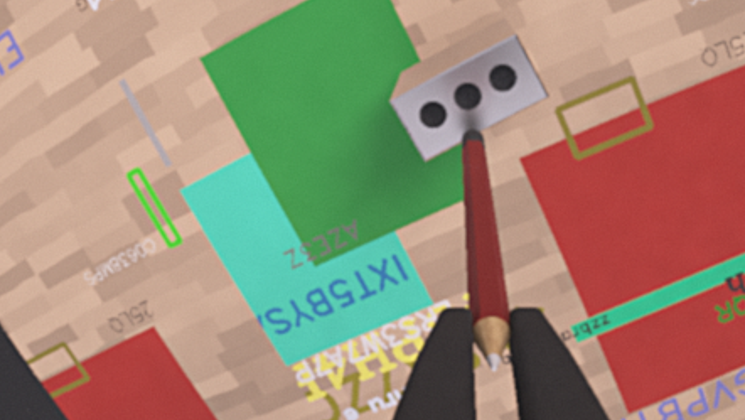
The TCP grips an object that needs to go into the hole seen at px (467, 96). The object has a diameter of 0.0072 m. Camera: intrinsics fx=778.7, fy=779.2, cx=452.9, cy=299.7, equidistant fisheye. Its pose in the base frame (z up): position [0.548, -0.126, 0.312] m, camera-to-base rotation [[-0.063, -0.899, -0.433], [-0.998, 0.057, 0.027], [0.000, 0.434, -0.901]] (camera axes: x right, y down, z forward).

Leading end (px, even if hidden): x=472, y=139
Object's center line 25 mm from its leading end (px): x=474, y=160
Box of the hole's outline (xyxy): [453, 82, 481, 110]
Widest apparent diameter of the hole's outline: 29 px
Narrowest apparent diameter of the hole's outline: 28 px
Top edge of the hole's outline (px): x=467, y=82
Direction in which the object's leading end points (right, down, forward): [0.00, -0.43, 0.90]
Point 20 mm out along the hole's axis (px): x=468, y=108
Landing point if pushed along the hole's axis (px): x=471, y=132
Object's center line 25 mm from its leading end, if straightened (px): x=474, y=160
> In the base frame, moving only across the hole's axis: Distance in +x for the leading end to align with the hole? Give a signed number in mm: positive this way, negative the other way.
12.2
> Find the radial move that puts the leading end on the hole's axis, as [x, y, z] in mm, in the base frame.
[12.2, 0.7, 0.0]
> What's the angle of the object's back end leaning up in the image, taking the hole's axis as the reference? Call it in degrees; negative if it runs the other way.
0.0
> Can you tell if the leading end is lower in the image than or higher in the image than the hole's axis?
Lower
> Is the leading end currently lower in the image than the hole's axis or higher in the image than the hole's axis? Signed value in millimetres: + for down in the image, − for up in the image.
12.1
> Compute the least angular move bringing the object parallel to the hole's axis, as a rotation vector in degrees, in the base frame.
[0, 0, 0]
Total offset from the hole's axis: 12.2 mm
